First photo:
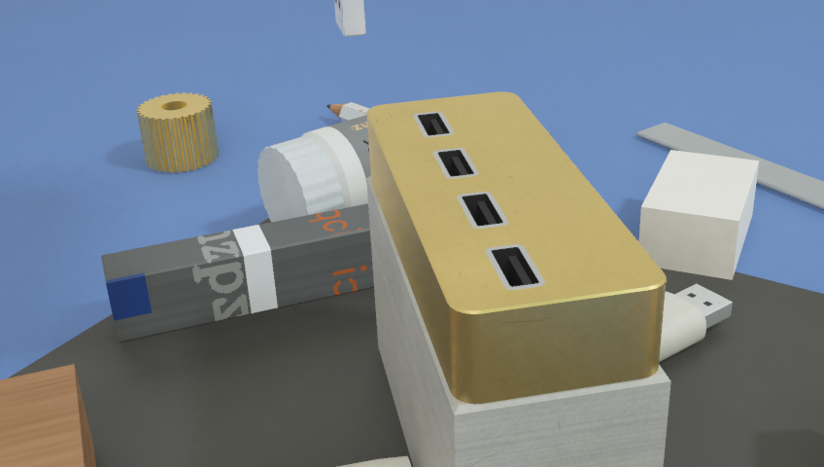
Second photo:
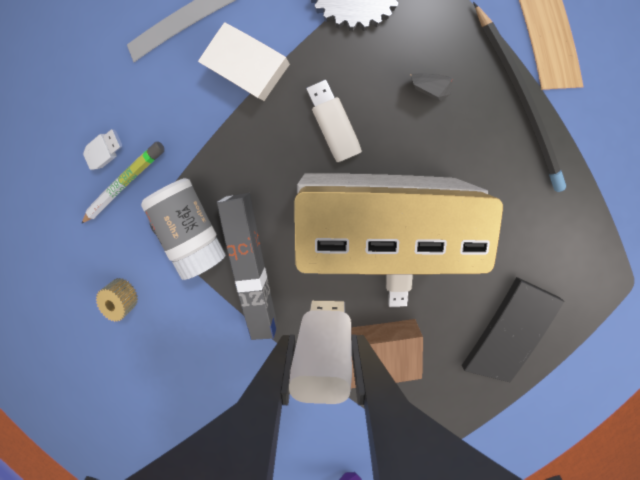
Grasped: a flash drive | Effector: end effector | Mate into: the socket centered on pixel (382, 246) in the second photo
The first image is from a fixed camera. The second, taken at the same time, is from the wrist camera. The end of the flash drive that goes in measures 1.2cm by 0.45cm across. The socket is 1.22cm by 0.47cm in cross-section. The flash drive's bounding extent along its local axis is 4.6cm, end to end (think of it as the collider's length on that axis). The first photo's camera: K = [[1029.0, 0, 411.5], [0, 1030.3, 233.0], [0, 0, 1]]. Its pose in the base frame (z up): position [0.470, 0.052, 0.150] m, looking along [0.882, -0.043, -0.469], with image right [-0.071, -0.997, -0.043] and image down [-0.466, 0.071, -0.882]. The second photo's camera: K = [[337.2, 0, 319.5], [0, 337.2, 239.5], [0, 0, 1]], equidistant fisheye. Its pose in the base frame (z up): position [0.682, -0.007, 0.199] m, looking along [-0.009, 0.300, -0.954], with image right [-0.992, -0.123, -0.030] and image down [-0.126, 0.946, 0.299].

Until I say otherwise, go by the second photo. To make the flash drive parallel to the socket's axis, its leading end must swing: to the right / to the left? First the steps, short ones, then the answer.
Leading end at (328, 306)
30 mm back along its center line: (323, 354)
If it were straight, that would be at (327, 354)
The difference has a component of 3.7 px to the left
At about 3.4 px/mm, that's 3.7 / 3.4 = 1.1 mm
Its rear end leans asin(1.1 / 30) = 2° that way, so its leading end points to the right
Answer: Left
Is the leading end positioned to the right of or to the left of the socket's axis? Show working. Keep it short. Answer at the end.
Leading end at (328, 306), socket at (382, 246)
Gap along the axis ≈ 22.3 mm
Pushed straight in, it lands at (328, 281)
Its miss has a component of 59.7 px to the left
Scale that way ≈ 2.36 px/mm
Offset = 59.7 / 2.36 = 25.3 mm
Answer: Left
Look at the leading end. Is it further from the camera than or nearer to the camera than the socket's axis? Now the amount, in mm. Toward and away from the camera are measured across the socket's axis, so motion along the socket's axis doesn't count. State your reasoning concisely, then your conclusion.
The second photo: leading end at (328, 306), socket at (382, 246)
The first photo: leading end at (350, 28), socket at (455, 163)
Let g be the gap along the axis, d the offset away from the second photo's camera, and s the offset to the right in the second photo
s ≈ -25.3 mm
In the second photo it looks 11.8 mm out along the axis: 0.35 g + 0.91 d + 0.24 s = 11.8
In the first photo it looks 27.9 mm out along the axis: 0.91 g - 0.17 d - 0.37 s = 27.9
Solving: g = 22.4 mm, d = 11.0 mm
Answer: 11.0 mm further
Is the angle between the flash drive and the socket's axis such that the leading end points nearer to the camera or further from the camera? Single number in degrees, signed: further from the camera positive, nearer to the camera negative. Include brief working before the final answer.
If it were straight, the flash drive would be seen about 29° from end-on
It's seen about 28° from end-on
Its rear end leans 29 - 28 = 1° nearer to the camera, so its leading end points further from the camera
Answer: 1
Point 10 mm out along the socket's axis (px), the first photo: (454, 115)
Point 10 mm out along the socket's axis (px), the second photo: (386, 254)
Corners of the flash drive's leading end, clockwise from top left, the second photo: (311, 300), (344, 301), (344, 311), (311, 310)
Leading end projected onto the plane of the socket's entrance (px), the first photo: (358, 130)
